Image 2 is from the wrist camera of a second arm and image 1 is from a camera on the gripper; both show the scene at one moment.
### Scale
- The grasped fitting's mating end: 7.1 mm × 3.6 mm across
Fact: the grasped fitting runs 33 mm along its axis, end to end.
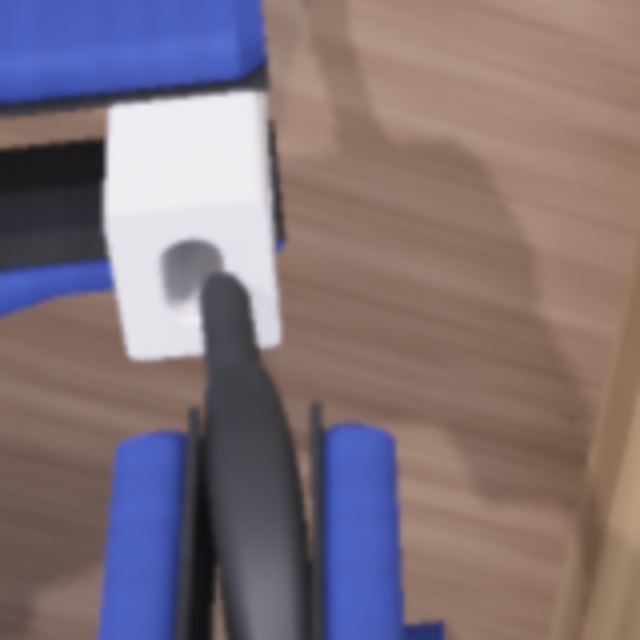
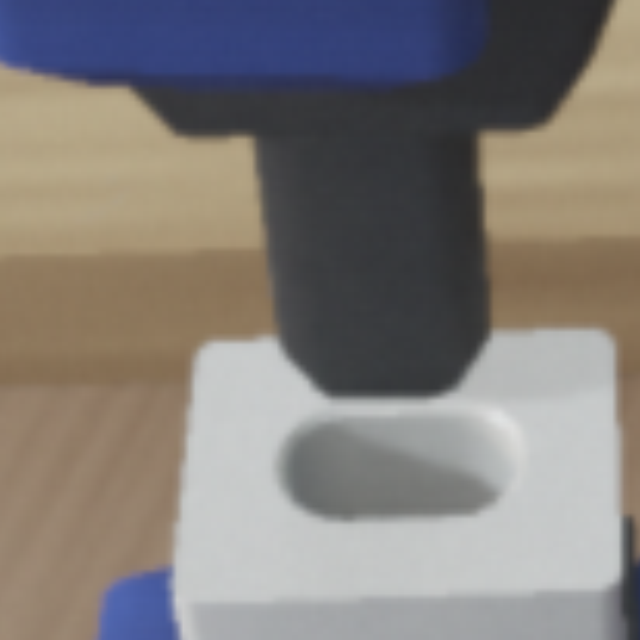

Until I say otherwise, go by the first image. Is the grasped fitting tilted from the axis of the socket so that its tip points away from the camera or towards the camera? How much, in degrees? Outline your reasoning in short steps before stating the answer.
Tip at (223, 298)
20 mm back along its center line: (257, 531)
If it were straight, that would be at (230, 536)
The difference has a component of 2.2 px towards the camera
At about 10.53 px/mm, that's 2.2 / 10.53 = 0.2 mm
Its back end leans asin(0.2 / 20) = 1° that way, so its tip points away from the camera
So: 1° away
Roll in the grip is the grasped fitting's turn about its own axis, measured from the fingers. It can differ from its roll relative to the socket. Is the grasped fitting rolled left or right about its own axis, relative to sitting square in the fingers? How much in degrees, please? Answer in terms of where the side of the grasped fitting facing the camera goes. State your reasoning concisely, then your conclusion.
Across its tip, its midline runs from (204, 301) to (242, 295)
Square in the fingers, that would run from (204, 301) to (242, 295)
So it's rolled about 0°
So: 0°
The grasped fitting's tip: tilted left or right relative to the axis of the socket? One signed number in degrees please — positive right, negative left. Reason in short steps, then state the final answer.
Tip at (223, 298)
20 mm back along its center line: (257, 531)
If it were straight, that would be at (230, 536)
The difference has a component of 27.6 px right
At about 16.58 px/mm, that's 27.6 / 16.58 = 1.7 mm
Its back end leans asin(1.7 / 20) = 5° that way, so its tip points left
So: -5
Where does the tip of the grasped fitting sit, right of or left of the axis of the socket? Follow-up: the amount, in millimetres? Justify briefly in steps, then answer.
Tip at (223, 298), socket at (195, 281)
Gap along the axis ≈ 2.2 mm
Pushed straight in, it lands at (222, 275)
Its miss has a component of 27.6 px right
Scale that way ≈ 14.34 px/mm
Offset = 27.6 / 14.34 = 1.9 mm
So: 1.9 mm right
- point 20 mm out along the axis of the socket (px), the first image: (197, 513)
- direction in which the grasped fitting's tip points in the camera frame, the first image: [-0.18, -0.58, 0.80]
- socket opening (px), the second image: (401, 460)
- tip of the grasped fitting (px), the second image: (388, 371)
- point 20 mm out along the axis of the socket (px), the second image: (355, 20)
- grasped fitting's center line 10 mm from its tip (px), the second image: (366, 142)
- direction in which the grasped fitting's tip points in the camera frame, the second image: [0.01, 0.81, 0.59]
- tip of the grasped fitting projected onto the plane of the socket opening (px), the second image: (393, 414)
